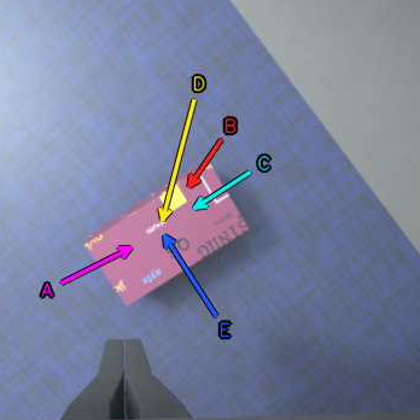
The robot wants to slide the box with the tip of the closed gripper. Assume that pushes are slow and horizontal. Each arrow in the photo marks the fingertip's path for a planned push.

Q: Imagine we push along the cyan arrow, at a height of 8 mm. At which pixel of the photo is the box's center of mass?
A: [162, 232]

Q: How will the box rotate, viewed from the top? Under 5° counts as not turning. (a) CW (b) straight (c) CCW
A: b
